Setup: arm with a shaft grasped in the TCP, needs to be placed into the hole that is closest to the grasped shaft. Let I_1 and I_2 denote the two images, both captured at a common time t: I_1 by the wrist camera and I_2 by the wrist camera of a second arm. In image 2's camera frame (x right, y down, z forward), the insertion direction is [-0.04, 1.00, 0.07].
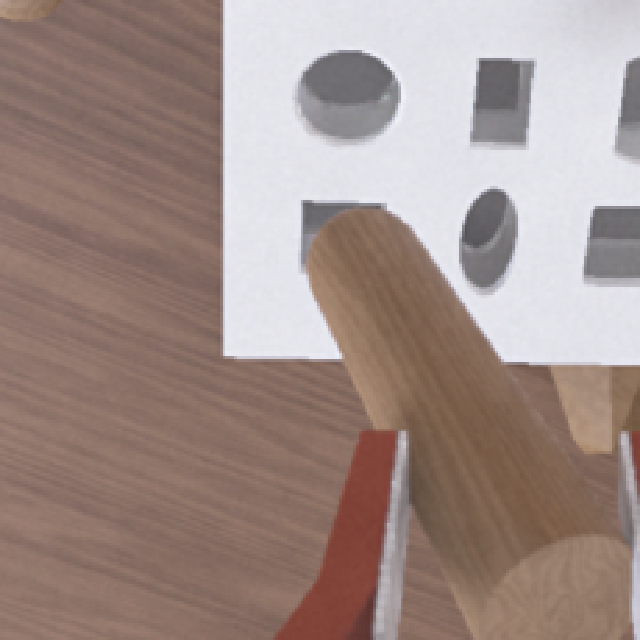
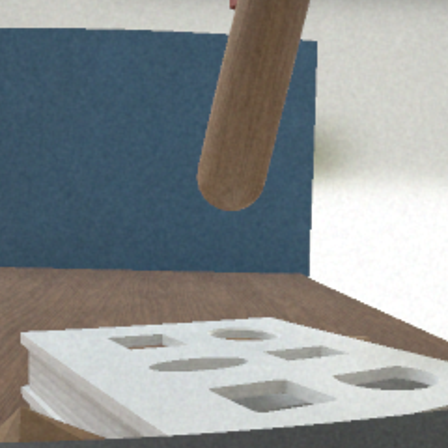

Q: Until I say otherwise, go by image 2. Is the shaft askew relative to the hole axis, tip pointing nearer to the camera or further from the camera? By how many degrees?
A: Further, 12 degrees

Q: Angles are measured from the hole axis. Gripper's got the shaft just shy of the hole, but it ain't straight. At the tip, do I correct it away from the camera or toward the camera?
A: Toward

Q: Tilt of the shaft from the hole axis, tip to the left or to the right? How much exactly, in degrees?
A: Left, 11 degrees

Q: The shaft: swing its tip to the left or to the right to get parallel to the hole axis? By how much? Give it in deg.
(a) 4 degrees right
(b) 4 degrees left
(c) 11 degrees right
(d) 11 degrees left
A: c

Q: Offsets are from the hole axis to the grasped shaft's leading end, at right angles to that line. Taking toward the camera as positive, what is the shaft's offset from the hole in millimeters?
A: 6.2 mm

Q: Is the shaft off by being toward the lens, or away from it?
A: Toward the lens, 6.2 mm.

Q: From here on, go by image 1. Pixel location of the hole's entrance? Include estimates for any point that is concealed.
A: (349, 99)

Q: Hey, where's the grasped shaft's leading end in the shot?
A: (350, 239)

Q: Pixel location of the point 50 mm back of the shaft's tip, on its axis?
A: (432, 382)

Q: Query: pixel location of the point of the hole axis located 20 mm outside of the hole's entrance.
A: (348, 138)

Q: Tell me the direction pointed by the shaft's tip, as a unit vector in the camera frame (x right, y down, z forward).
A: [-0.33, -0.35, 0.88]

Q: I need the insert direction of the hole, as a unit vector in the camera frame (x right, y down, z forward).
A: [-0.06, -0.40, 0.91]

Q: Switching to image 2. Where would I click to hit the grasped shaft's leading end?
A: (223, 208)

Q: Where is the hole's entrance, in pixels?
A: (244, 333)

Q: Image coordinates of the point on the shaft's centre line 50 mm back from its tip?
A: (257, 65)

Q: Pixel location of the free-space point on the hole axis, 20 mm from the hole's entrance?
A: (246, 278)

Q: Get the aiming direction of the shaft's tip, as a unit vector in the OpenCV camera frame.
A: [-0.24, 0.94, 0.25]

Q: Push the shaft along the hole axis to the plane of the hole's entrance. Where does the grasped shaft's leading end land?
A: (220, 336)

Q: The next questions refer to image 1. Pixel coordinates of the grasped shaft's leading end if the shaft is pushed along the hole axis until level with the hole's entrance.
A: (350, 139)

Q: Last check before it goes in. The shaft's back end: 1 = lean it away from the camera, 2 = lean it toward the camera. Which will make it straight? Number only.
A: 1

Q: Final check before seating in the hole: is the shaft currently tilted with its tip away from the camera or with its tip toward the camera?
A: It is tilted with its tip 3° away from the camera.

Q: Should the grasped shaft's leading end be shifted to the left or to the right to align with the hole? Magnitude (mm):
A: Left, 0.5 mm
